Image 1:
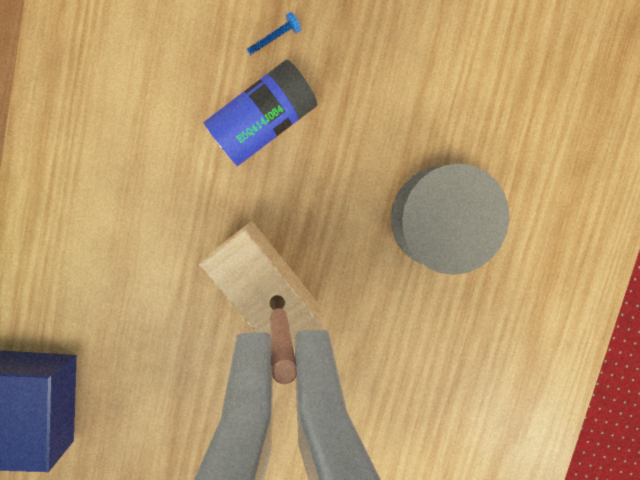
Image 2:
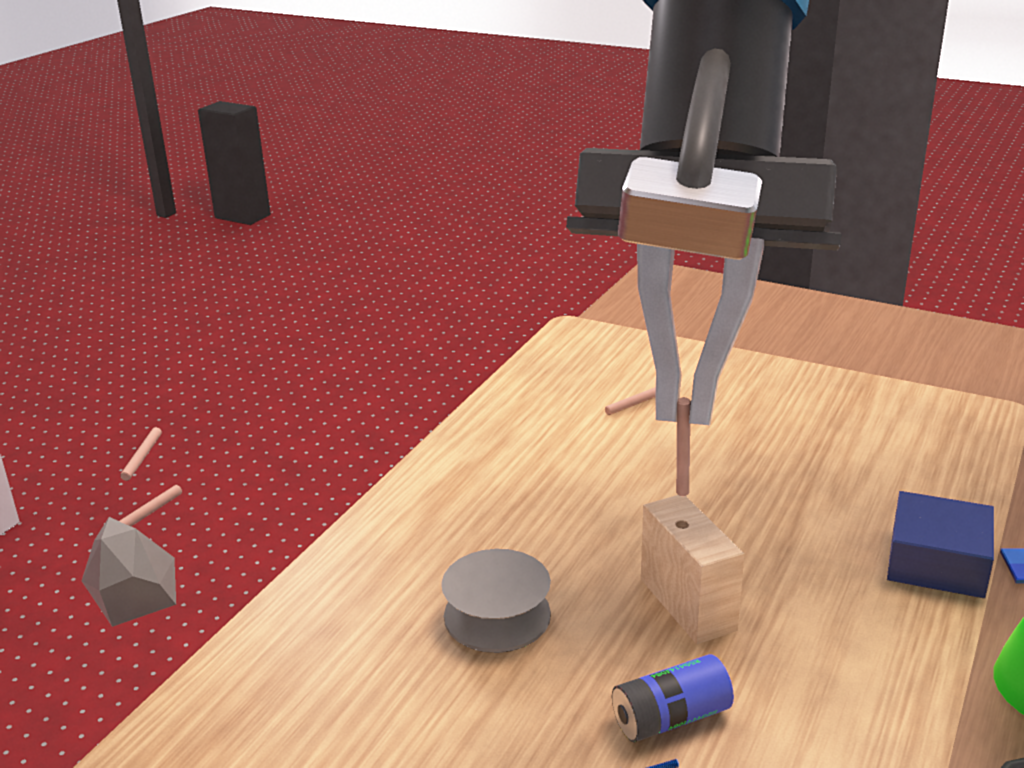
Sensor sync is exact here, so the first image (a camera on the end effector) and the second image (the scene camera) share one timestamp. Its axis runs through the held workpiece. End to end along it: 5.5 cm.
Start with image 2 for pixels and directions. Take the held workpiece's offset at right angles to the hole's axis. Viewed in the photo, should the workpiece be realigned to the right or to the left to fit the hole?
Right
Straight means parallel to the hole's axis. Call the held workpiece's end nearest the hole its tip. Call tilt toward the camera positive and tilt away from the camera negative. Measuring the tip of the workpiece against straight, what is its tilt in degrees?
-2°
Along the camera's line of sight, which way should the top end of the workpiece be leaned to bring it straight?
Away from the camera
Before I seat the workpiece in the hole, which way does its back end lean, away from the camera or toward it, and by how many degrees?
Toward the camera, by 2 degrees.
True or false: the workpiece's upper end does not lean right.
true
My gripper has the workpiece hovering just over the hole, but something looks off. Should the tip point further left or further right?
Further left.
